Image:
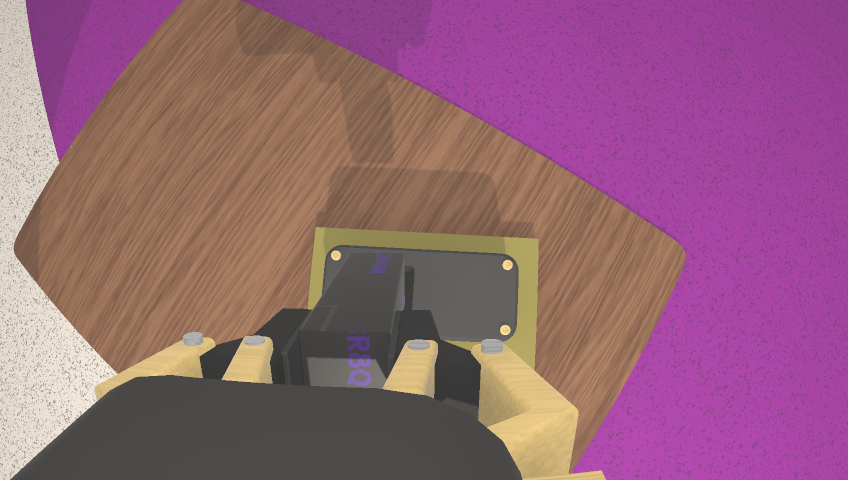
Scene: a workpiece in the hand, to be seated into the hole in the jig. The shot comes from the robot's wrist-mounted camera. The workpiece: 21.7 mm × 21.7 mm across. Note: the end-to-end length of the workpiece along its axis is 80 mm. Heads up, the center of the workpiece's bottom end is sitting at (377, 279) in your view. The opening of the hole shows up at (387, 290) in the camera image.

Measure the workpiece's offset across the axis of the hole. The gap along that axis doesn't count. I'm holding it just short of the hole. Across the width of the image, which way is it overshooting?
To the left.
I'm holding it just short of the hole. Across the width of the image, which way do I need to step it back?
To the right.
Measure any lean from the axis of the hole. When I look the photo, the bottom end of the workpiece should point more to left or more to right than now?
right
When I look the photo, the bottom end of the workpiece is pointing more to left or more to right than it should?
left
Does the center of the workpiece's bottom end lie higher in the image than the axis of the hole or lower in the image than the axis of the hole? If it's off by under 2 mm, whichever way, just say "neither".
neither
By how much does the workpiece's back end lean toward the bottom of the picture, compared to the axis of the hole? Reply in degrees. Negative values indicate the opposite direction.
24
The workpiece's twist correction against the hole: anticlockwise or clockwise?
The twist correction is clockwise.
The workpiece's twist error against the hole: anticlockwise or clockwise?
The twist error is anticlockwise.
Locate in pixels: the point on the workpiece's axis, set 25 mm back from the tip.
(370, 299)
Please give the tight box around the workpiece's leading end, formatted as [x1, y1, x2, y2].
[349, 253, 403, 304]
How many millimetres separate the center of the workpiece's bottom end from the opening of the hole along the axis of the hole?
Can't tell exactly from nearly end-on: probably 20 to 43 mm. A side view would help.
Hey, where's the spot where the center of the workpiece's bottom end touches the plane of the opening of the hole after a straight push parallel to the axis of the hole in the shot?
(384, 287)
